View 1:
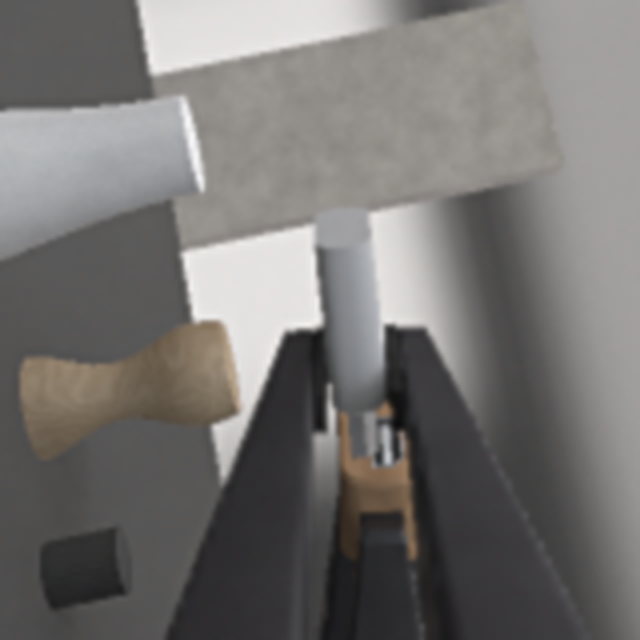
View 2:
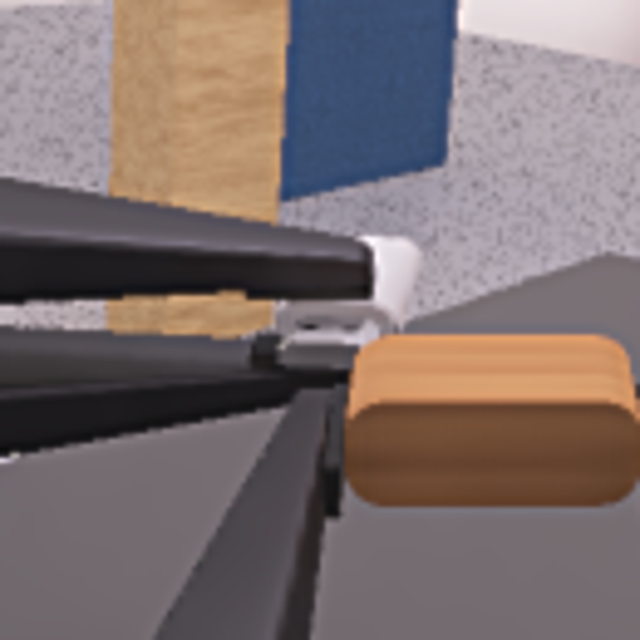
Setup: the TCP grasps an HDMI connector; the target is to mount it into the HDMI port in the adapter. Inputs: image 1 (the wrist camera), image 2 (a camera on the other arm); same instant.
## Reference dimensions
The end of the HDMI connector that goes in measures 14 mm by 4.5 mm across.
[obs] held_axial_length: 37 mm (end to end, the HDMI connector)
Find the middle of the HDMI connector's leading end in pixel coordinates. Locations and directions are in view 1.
(364, 436)
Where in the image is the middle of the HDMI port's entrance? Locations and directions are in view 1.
(386, 441)
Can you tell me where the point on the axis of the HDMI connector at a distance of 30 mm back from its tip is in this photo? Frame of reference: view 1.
(346, 268)
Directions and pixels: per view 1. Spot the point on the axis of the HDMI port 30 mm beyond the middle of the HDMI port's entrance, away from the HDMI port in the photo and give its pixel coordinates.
(385, 297)
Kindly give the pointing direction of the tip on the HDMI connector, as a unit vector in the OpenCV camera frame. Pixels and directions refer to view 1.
[0.09, 0.95, 0.29]
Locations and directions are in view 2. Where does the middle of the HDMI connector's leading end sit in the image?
(324, 354)
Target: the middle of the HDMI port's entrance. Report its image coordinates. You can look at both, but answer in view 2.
(438, 375)
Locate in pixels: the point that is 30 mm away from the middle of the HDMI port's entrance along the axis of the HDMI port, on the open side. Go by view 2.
(442, 277)
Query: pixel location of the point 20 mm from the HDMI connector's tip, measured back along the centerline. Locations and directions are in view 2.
(350, 300)
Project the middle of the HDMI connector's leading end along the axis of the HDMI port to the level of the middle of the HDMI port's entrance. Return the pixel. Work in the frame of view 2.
(315, 403)
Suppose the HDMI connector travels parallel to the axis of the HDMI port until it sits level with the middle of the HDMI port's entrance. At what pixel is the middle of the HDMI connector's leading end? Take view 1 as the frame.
(365, 503)
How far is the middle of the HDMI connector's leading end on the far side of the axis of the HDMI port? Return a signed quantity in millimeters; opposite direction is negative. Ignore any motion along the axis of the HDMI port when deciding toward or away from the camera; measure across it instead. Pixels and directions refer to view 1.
-17.3
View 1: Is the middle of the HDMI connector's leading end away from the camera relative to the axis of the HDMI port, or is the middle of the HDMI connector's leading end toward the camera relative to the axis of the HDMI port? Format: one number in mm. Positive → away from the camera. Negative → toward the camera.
-17.3
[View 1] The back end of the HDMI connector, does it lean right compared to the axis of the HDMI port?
No
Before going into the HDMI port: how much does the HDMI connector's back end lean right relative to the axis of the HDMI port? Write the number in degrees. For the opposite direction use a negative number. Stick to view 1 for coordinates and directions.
-4
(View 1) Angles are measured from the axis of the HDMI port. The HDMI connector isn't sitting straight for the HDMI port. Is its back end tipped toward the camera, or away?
Away
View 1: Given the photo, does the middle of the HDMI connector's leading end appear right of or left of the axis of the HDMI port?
Left
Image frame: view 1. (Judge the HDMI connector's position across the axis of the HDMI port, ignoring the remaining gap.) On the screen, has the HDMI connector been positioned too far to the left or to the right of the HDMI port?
It has been positioned too far to the left.
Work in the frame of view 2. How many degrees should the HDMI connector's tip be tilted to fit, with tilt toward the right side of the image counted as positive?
7°
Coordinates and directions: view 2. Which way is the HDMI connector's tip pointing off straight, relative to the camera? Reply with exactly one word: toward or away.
toward
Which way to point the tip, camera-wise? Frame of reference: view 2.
Away from the camera.
